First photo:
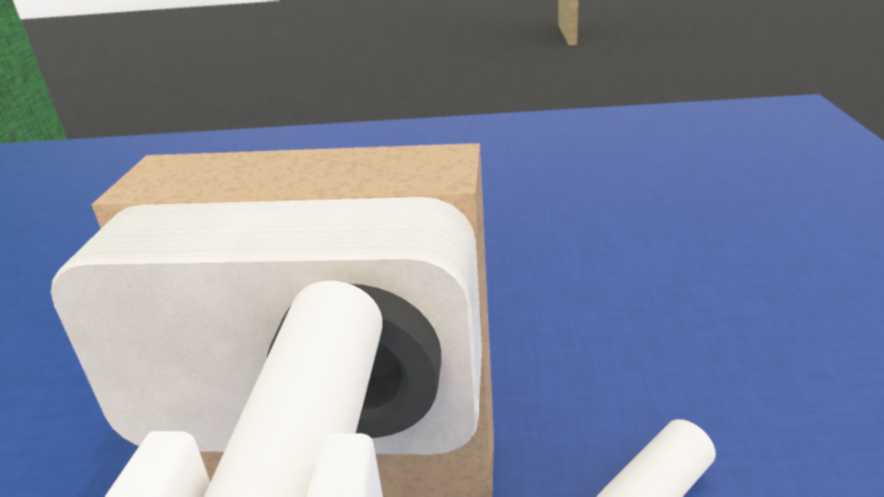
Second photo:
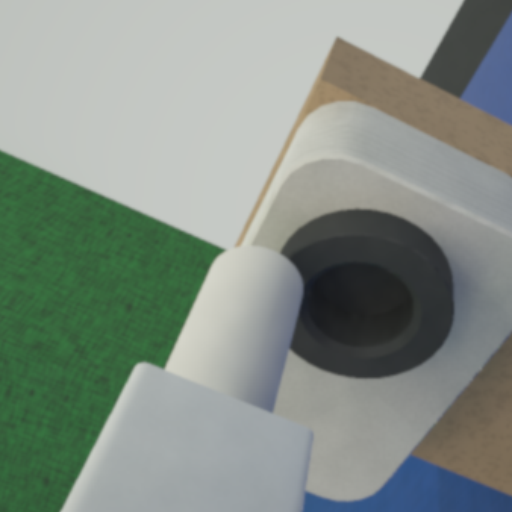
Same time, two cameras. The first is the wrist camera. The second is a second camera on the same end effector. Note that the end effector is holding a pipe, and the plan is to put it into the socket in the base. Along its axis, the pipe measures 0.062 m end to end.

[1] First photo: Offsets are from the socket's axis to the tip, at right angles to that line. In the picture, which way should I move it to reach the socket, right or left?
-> right
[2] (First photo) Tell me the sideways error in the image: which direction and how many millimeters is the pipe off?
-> Left, 6 mm
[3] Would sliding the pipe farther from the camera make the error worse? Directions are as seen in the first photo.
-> No
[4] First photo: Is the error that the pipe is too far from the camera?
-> No
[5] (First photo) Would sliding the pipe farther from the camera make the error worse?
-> No
